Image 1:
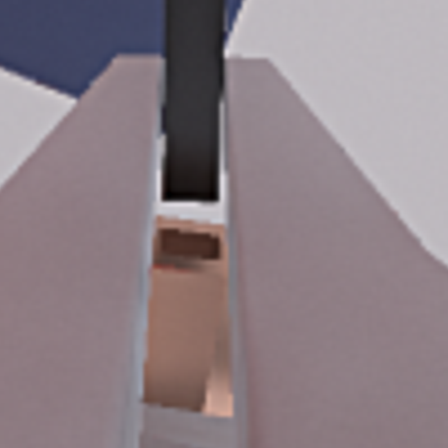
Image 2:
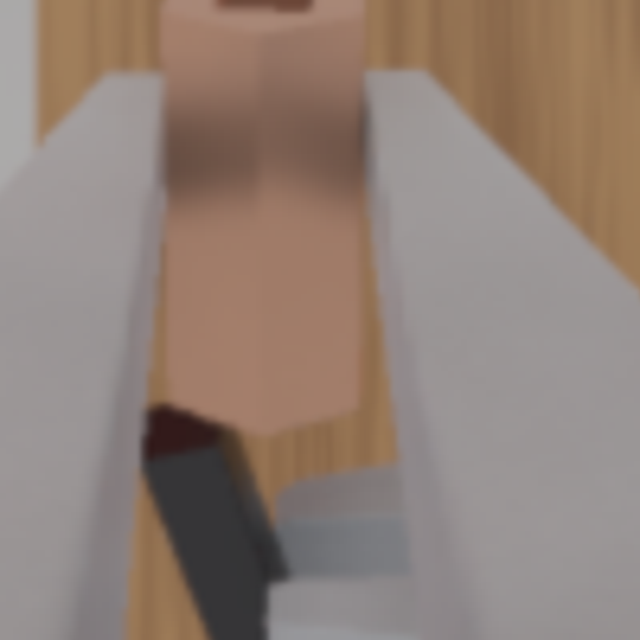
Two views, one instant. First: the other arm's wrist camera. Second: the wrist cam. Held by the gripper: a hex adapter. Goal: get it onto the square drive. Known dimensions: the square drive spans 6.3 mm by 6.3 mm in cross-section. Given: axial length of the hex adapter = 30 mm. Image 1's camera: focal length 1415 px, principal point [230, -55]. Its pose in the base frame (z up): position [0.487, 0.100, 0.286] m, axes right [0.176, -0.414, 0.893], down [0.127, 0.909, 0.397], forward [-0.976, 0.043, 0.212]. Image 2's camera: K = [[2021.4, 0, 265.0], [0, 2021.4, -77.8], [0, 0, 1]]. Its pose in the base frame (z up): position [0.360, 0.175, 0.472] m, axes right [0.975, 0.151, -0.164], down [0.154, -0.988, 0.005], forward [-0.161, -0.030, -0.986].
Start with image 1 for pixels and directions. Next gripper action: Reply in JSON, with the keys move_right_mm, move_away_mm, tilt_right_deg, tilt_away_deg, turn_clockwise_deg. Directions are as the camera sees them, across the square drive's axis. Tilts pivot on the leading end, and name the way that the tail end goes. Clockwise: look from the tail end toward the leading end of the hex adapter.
{"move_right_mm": 0.0, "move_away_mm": 7.3, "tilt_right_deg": 8, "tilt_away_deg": 16, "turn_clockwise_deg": 1}
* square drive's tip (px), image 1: [191, 184]
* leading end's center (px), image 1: [190, 243]
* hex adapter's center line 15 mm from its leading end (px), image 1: [169, 369]
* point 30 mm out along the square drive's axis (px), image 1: [187, 383]
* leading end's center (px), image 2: [267, 382]
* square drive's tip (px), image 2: [180, 426]
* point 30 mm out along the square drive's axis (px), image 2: [49, 80]
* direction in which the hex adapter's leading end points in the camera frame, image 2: [0.00, 0.96, 0.29]
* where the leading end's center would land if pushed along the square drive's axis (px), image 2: [276, 407]
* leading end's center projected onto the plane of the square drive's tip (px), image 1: [190, 226]
